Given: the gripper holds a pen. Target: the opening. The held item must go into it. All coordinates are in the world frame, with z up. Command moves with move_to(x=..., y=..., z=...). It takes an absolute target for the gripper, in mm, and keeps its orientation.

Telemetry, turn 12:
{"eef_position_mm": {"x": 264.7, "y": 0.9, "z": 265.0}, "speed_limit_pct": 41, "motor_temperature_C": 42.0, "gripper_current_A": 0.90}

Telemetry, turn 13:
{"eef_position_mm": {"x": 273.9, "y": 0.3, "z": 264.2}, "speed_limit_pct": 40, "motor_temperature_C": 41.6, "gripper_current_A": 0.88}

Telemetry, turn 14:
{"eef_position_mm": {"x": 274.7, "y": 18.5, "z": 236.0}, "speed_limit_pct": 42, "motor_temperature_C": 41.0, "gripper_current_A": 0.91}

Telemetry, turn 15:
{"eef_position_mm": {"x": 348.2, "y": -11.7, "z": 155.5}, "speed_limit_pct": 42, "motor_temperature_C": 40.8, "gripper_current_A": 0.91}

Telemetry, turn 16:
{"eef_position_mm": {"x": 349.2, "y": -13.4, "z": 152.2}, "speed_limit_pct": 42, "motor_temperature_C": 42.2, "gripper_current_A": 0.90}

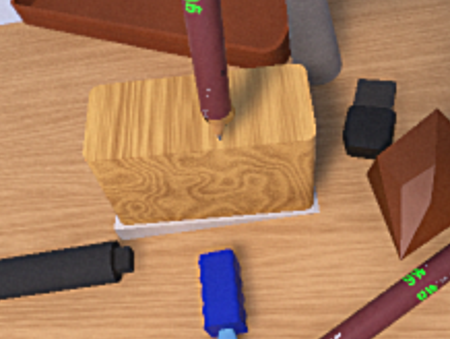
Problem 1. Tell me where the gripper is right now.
{"x": 349.2, "y": -13.4, "z": 152.2}
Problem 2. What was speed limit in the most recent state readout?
42%
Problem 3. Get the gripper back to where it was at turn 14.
move_to(x=274.7, y=18.5, z=236.0)
